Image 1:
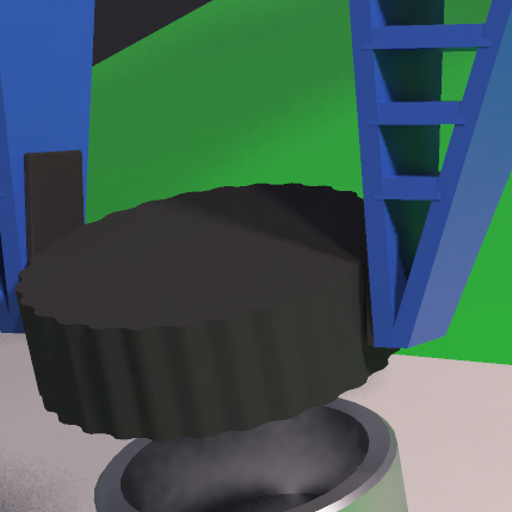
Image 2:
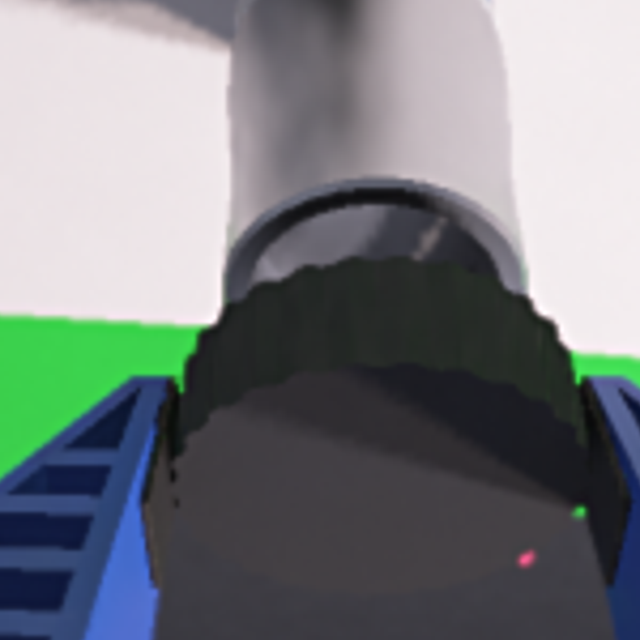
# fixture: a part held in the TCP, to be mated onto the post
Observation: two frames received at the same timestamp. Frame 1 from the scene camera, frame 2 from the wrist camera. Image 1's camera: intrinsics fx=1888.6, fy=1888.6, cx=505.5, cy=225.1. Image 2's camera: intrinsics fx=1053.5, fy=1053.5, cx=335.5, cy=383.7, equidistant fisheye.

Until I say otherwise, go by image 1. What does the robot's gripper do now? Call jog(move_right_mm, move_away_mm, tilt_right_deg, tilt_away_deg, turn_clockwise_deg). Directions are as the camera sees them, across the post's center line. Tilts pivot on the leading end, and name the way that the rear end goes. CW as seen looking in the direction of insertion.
jog(0.1, 0.1, 0, 0, 0)
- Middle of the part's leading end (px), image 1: (224, 353)
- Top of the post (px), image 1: (245, 459)
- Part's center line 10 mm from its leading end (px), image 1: (209, 278)
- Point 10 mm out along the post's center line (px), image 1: (231, 388)
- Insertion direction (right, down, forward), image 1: [0.12, 0.93, 0.36]
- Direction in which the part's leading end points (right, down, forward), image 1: [0.12, 0.93, 0.36]
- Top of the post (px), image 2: (375, 300)
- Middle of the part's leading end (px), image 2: (378, 396)
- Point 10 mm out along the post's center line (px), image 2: (377, 362)
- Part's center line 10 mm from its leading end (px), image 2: (381, 469)
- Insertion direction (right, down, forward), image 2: [0.00, -0.78, 0.63]
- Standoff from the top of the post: 14.9 mm
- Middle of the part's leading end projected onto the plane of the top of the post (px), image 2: (375, 301)
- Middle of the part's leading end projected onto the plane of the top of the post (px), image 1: (244, 460)
